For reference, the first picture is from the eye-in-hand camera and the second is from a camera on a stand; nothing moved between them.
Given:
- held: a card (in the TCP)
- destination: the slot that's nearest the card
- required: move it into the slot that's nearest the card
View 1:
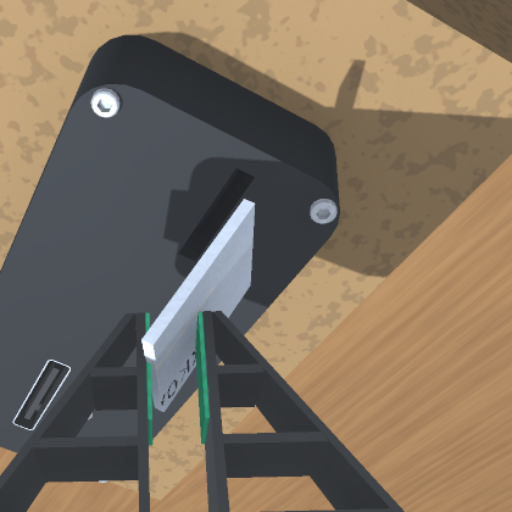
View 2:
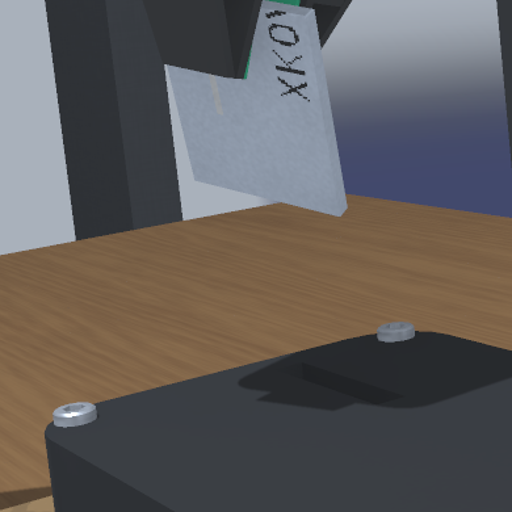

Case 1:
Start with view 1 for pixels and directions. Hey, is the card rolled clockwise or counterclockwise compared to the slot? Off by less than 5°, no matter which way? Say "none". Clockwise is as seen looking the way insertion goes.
Counterclockwise

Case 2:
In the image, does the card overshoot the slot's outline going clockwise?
No.

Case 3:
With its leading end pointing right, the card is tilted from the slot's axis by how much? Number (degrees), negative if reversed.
26

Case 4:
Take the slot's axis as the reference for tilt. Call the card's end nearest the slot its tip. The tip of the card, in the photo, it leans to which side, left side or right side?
right

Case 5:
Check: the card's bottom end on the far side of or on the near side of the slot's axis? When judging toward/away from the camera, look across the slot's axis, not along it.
Near side

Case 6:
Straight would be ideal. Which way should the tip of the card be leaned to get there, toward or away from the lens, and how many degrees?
Away from the lens, 15°

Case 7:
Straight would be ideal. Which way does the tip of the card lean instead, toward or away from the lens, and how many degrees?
Toward the lens, 15°

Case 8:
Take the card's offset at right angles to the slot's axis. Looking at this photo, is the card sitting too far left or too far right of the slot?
It's sitting too far right.

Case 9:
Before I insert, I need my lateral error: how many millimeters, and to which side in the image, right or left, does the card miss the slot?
7.1 mm, right
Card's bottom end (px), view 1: (248, 244)
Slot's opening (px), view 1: (214, 217)
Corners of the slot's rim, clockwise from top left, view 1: (236, 167), (255, 177), (195, 261), (178, 253)
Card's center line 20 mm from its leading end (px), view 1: (190, 326)
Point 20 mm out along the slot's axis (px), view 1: (207, 278)
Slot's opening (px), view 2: (336, 382)
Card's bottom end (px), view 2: (269, 195)
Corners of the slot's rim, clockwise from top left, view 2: (274, 369), (301, 362), (405, 396), (376, 404)
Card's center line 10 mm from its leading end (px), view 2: (257, 137)
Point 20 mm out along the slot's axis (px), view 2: (320, 235)
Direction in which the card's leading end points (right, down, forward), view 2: [0.12, 0.80, 0.60]
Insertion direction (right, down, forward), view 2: [0.10, 0.99, 0.13]
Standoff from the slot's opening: 24.2 mm
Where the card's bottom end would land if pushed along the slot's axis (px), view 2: (288, 362)
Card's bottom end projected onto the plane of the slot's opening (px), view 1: (252, 169)

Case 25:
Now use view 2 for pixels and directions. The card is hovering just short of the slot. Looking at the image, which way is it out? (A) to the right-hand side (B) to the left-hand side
B

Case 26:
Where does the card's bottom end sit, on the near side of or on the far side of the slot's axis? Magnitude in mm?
Far side, 13.2 mm

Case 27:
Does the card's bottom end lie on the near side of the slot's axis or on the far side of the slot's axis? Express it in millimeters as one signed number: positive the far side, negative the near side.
13.2
